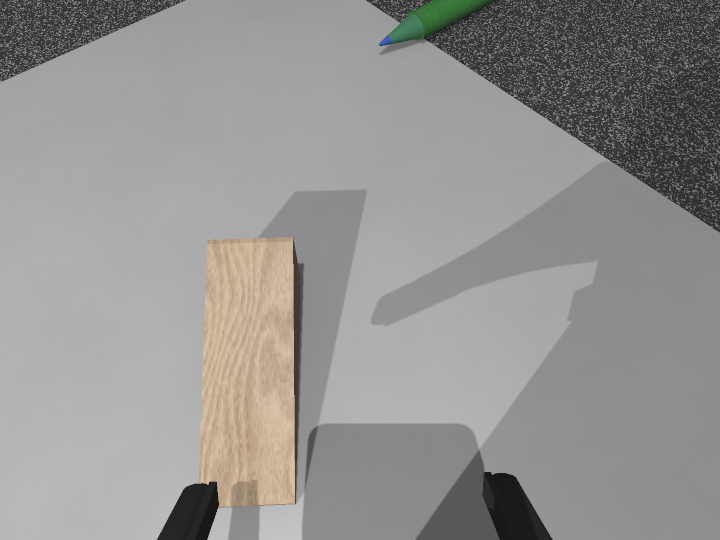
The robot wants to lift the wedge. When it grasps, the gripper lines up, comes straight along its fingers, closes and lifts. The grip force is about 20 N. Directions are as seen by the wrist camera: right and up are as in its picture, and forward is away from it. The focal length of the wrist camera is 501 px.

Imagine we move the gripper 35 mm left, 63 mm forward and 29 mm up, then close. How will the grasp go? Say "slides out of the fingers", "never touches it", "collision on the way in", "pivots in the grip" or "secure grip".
secure grip

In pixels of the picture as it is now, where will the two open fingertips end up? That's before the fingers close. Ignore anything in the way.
[174, 342] and [352, 337]

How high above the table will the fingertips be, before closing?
11 mm
